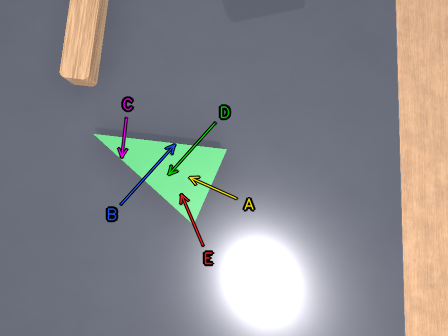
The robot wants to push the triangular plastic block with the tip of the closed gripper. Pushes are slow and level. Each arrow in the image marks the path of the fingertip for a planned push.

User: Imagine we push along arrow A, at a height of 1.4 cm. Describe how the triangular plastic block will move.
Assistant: It slides along with almost no turn.
